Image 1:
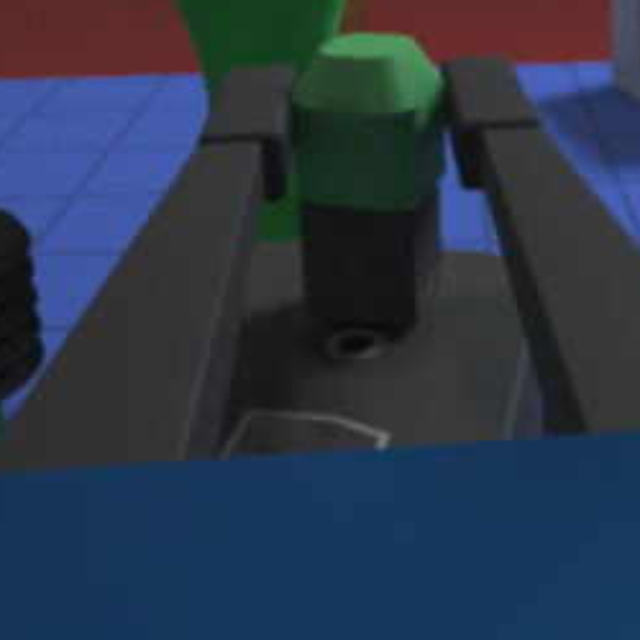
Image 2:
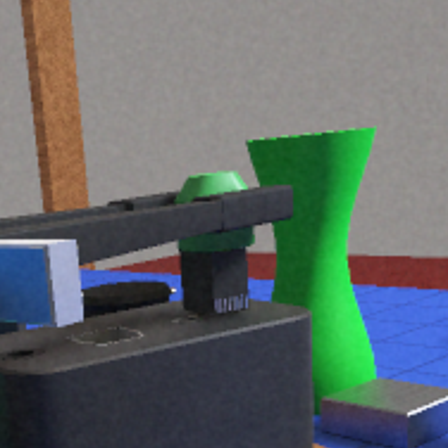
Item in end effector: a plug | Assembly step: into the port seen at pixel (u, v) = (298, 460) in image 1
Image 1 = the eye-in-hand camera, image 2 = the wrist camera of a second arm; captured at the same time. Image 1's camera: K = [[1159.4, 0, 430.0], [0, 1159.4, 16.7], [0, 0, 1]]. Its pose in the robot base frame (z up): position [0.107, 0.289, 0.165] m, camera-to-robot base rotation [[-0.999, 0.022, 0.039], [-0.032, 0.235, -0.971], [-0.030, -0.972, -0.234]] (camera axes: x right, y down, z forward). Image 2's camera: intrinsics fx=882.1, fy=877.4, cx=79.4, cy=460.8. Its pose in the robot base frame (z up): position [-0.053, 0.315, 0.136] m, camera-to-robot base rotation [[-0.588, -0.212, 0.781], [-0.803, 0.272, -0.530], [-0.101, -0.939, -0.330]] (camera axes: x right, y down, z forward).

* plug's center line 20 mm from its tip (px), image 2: (215, 233)
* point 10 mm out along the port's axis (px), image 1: (292, 376)
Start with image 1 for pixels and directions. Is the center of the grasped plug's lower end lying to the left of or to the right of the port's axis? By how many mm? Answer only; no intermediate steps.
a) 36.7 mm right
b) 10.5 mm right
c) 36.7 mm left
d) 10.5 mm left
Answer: b
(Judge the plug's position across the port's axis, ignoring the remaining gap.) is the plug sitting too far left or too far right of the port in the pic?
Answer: too far right
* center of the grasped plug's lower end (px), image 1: (378, 297)
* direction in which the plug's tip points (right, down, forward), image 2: [0.11, 0.94, 0.33]
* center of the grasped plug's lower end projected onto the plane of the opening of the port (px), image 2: (219, 314)
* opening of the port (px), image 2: (107, 336)
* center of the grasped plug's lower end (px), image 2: (219, 308)
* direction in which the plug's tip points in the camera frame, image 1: [0.03, 0.97, 0.24]
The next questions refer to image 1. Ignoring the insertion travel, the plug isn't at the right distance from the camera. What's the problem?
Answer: It's too far from the camera.
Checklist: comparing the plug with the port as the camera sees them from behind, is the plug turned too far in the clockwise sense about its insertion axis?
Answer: Yes
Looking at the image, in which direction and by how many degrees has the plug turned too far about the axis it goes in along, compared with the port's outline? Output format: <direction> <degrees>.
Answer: clockwise 8
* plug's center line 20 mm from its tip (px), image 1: (372, 157)
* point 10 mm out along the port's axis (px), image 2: (104, 297)
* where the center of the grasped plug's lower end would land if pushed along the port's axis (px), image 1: (378, 307)
